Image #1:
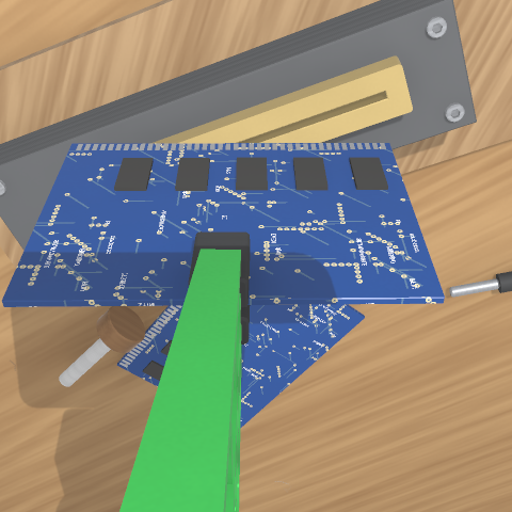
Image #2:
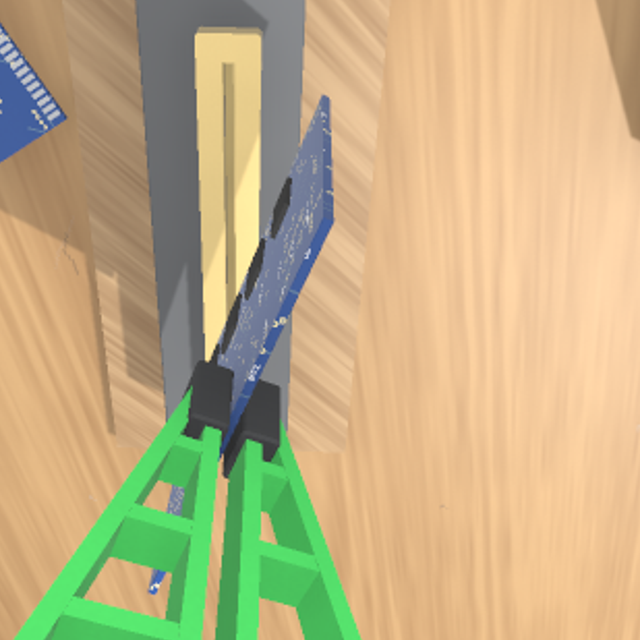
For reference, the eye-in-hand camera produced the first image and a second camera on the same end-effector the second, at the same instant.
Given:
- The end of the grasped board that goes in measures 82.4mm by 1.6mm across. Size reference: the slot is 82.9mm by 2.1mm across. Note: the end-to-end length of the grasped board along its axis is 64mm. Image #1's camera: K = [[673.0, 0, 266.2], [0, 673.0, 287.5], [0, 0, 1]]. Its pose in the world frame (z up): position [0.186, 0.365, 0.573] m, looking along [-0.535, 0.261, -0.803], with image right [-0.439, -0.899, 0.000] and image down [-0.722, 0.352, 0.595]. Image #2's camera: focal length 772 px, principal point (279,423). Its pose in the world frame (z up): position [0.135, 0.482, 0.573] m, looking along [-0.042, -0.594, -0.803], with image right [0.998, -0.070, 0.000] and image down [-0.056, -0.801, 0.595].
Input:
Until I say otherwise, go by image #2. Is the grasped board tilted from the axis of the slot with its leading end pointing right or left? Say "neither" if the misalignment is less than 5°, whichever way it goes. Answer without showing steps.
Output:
neither
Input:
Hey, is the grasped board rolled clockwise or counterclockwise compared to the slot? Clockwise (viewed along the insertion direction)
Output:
clockwise
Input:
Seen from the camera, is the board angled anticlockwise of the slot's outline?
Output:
No
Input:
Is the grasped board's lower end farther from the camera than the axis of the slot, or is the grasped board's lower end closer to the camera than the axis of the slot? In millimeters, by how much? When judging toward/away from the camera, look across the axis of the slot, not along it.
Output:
closer, 1 mm
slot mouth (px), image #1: (241,145)
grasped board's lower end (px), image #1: (231,145)
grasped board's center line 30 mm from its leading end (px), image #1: (228,206)
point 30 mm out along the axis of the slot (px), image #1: (237,198)
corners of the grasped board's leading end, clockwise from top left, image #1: (79,143), (382,142), (381,147), (80,148)
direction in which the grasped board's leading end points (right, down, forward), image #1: [-0.02, -0.62, 0.78]
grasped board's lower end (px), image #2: (251,269)
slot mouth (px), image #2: (230,250)
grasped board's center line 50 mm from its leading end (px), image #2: (231,394)
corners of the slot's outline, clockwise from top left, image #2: (223,71), (233,71), (235,388), (227,388)
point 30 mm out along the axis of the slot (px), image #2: (222,309)
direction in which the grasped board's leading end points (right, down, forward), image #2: [0.04, -0.60, 0.80]
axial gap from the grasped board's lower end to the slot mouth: 11 mm
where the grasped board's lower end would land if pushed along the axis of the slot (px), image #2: (252,249)
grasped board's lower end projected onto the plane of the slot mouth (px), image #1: (233,128)
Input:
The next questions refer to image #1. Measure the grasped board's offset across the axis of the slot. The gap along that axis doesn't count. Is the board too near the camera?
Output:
Yes
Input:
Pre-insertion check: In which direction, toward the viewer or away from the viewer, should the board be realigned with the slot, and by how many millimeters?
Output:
Away from the viewer, 5 mm
